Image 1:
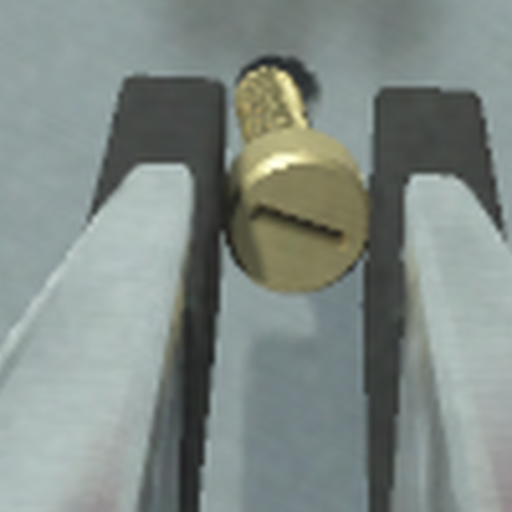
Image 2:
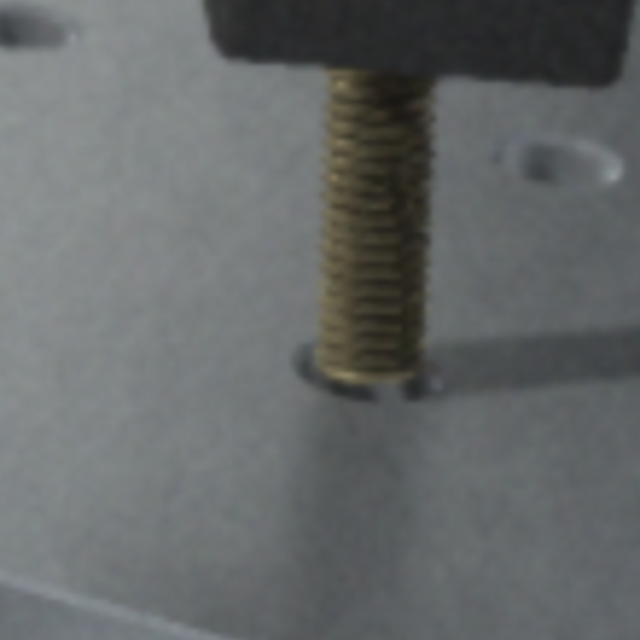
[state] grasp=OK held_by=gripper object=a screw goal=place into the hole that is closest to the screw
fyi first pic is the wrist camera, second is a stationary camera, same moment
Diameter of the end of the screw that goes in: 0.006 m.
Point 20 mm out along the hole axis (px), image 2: (424, 17)

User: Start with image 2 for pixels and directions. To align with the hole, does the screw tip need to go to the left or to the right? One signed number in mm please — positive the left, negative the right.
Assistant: 0
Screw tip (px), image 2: (370, 367)
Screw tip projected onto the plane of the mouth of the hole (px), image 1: (267, 95)

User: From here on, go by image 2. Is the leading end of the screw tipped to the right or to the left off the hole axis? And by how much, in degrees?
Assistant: 7 deg right

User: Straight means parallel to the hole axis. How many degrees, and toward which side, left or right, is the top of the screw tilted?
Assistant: 7 degrees, left
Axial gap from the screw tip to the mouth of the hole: 1 mm
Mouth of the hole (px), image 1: (277, 96)
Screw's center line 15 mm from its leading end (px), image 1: (284, 166)
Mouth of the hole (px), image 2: (367, 369)
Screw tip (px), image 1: (267, 98)
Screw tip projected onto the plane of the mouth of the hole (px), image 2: (368, 377)

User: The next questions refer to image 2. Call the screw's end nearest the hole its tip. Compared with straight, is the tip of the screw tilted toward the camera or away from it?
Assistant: The tip is tilted 6° toward the camera.

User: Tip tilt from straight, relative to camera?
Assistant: 6° toward the camera.
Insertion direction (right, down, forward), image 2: [-0.08, 0.88, 0.48]
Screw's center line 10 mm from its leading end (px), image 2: (377, 185)
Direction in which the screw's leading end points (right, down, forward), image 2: [0.02, 0.93, 0.37]

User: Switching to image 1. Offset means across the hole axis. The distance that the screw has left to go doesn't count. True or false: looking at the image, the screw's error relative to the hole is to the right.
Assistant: False

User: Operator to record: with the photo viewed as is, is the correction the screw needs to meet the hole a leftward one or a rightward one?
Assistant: Rightward
